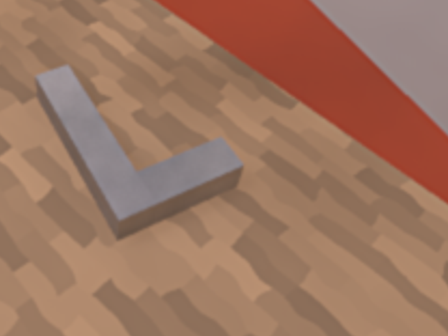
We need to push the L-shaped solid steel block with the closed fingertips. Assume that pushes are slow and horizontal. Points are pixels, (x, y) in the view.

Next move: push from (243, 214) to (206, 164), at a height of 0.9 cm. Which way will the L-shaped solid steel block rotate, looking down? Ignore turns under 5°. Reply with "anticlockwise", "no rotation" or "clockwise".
anticlockwise
